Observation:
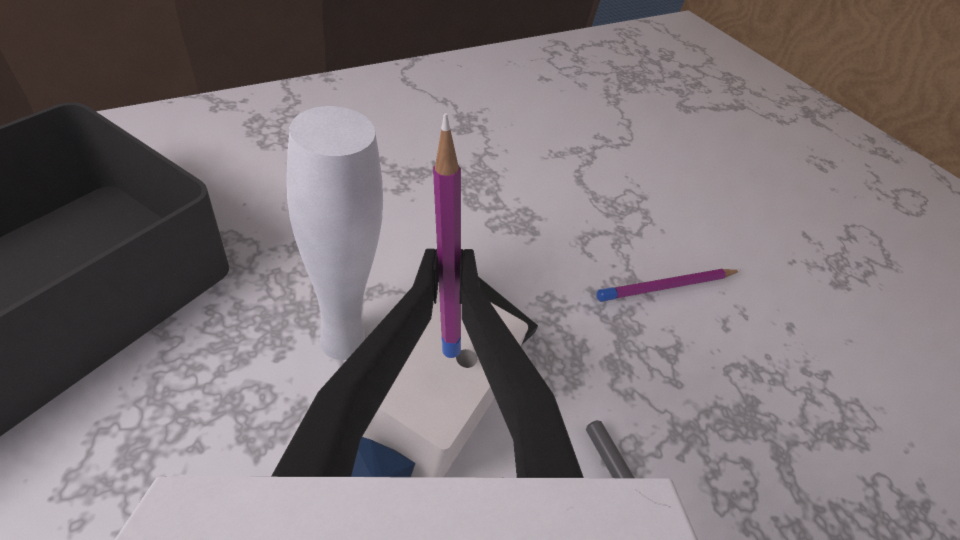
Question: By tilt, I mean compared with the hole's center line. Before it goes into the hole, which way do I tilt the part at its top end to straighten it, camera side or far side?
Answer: Far side
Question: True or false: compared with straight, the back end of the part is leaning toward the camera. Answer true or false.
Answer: true
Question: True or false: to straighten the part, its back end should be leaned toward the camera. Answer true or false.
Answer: false
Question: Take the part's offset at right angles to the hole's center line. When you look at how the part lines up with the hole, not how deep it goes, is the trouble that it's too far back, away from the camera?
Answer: No
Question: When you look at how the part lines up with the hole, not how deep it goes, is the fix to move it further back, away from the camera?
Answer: Yes
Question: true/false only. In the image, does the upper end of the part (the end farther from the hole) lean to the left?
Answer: true
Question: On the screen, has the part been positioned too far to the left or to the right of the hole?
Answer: It has been positioned too far to the left.
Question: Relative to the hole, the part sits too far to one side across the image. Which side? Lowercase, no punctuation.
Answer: left
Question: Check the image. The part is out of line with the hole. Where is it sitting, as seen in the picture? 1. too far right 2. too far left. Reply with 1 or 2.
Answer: 2
